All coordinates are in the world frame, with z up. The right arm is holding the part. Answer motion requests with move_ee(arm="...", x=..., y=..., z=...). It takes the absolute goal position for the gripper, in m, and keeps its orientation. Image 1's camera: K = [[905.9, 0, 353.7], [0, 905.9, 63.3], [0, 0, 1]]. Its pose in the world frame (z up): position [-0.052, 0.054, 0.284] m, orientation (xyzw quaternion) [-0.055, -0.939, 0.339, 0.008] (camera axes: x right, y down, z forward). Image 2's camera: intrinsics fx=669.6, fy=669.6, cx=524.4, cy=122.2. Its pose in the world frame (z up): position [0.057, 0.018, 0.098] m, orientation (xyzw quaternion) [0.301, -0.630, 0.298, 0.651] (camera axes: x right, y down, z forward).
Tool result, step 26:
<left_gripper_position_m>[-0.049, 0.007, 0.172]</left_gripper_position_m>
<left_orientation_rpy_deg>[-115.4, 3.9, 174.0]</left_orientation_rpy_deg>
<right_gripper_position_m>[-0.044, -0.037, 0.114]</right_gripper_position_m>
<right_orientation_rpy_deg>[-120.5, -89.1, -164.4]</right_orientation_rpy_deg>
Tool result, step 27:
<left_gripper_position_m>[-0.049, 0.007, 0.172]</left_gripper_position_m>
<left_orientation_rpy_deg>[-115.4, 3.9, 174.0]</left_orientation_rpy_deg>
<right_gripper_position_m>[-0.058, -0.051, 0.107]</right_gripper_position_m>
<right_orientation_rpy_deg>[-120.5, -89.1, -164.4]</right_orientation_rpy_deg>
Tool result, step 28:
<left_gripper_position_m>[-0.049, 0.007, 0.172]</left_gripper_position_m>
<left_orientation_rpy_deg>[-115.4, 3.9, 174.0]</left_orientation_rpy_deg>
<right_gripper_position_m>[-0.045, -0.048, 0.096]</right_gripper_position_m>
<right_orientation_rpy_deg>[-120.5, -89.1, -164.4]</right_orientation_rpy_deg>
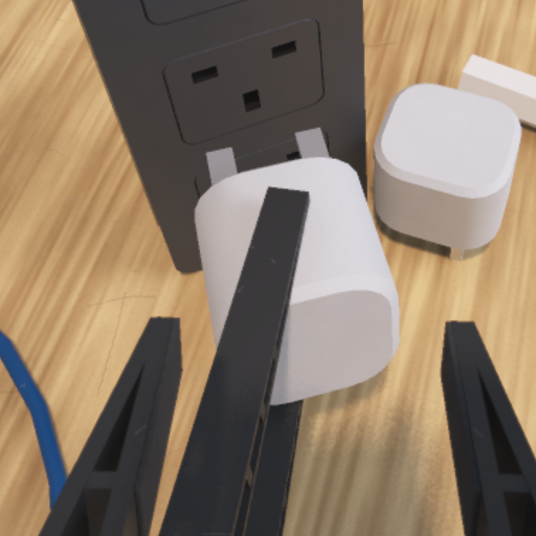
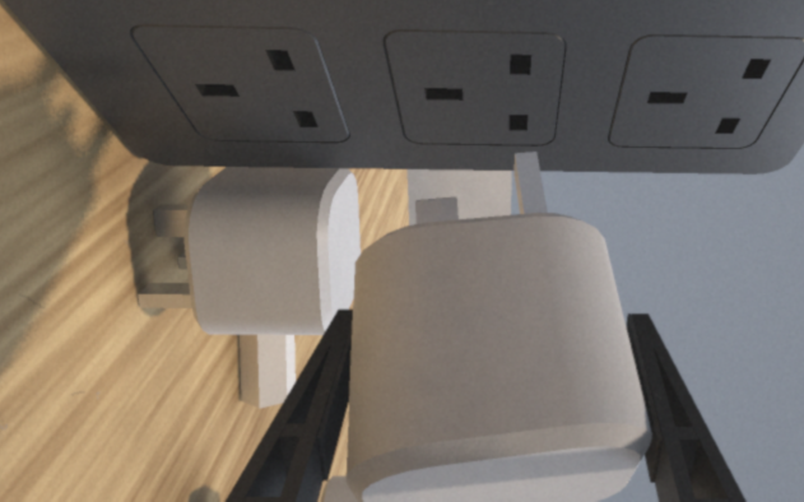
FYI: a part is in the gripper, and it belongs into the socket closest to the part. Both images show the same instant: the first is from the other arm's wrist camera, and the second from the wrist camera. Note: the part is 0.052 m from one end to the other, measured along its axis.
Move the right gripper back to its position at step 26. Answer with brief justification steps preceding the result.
Now at [-0.045, -0.048, 0.096]
Move by [0.001, 0.011, 0.018]
x: -0.045 + 0.001 = -0.044
y: -0.048 + 0.011 = -0.037
z: 0.096 + 0.018 = 0.114
Final answer: move_ee(arm="right", x=-0.044, y=-0.037, z=0.114)
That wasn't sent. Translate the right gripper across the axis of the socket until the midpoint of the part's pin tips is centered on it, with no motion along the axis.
move_ee(arm="right", x=-0.049, y=-0.049, z=0.095)
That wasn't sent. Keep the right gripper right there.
move_ee(arm="right", x=-0.045, y=-0.048, z=0.096)
